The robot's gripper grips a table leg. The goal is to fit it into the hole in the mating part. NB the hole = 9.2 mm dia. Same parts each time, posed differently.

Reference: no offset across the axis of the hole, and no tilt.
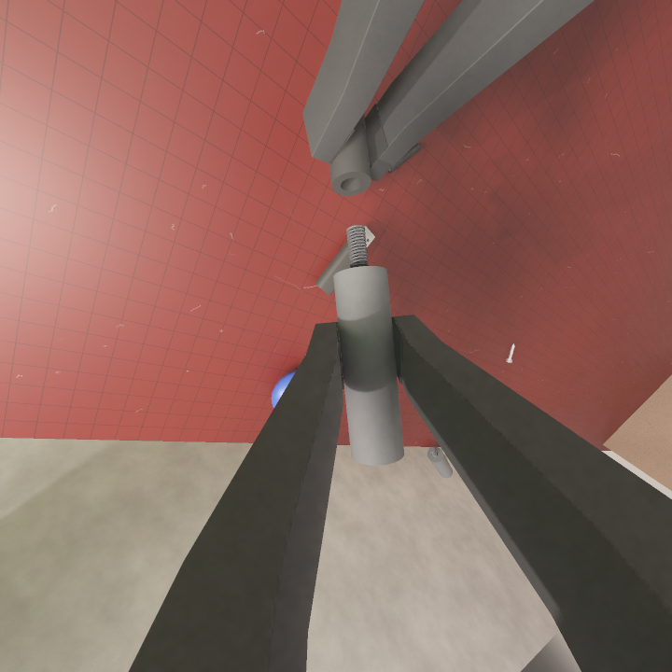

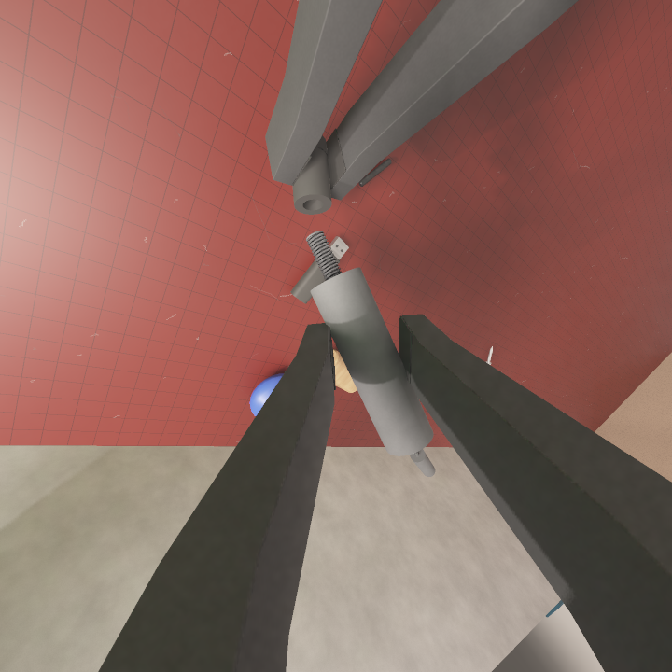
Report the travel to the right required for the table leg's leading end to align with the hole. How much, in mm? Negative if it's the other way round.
0.6
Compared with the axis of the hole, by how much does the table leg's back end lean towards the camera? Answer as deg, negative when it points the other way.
-5.9
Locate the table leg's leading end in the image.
[314, 235]
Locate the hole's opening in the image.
[313, 205]
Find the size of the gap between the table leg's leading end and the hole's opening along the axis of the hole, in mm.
18.8

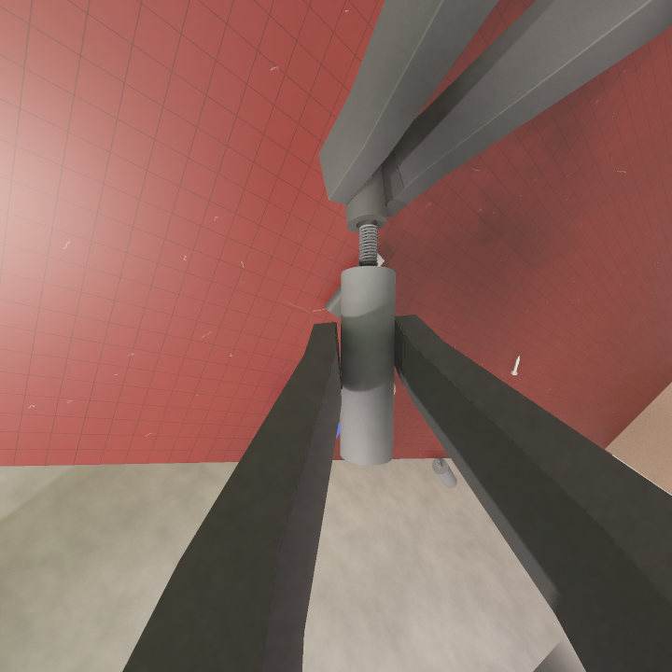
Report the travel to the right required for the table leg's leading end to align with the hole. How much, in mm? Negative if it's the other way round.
-0.6
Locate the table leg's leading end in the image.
[368, 228]
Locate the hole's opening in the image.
[366, 224]
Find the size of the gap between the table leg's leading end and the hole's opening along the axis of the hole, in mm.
2.2

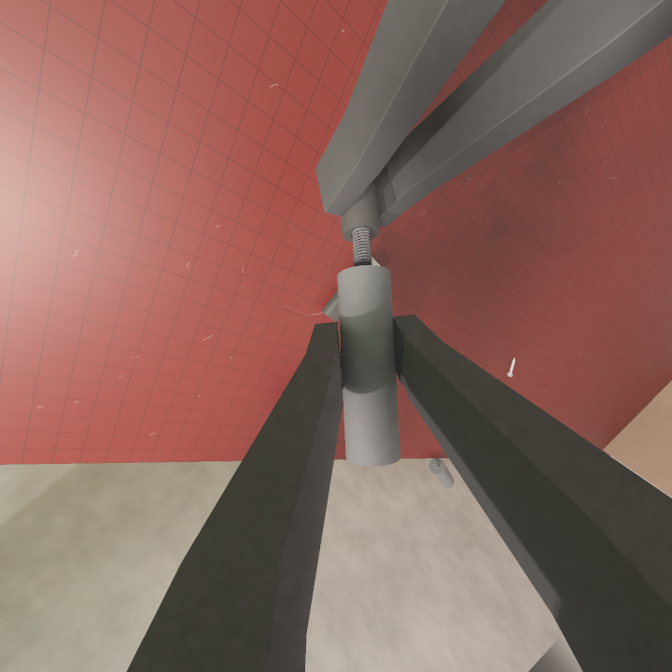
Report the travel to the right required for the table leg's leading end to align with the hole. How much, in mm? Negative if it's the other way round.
-0.2
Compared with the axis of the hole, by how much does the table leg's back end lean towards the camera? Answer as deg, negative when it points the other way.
4.0
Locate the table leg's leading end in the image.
[361, 231]
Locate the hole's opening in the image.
[361, 234]
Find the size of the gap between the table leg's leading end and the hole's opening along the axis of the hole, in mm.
0.4

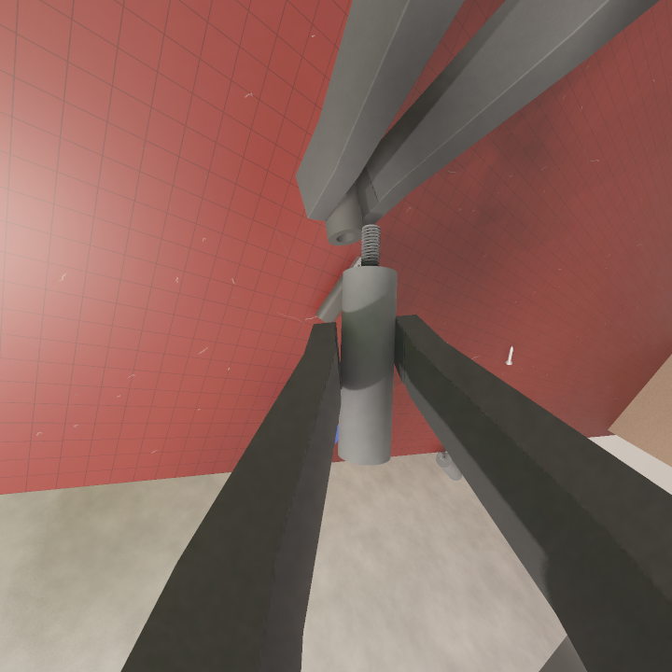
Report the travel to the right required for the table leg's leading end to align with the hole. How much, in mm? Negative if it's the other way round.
-11.3
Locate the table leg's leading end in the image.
[371, 228]
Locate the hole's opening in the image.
[346, 237]
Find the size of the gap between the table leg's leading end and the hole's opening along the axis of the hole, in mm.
0.9

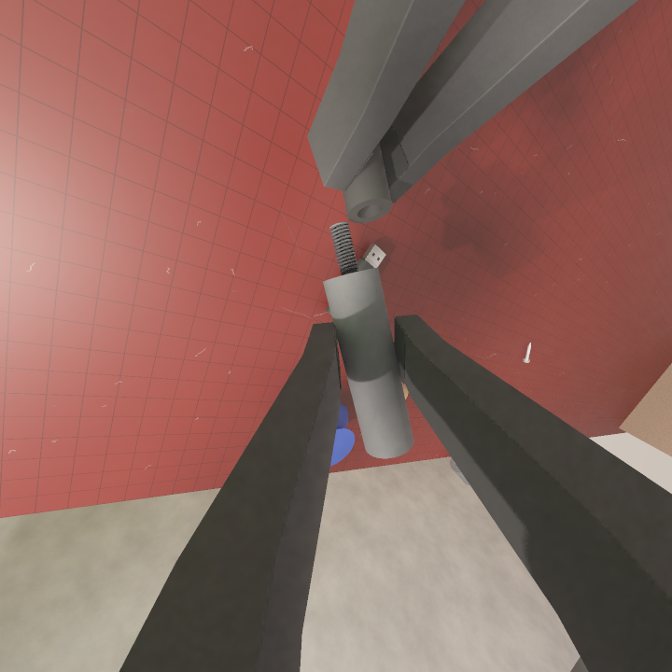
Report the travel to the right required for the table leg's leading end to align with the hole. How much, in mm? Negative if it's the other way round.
12.3
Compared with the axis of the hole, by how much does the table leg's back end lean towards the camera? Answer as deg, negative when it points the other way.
-12.0
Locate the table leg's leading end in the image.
[338, 225]
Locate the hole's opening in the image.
[369, 211]
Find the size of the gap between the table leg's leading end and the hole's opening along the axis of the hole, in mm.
0.9
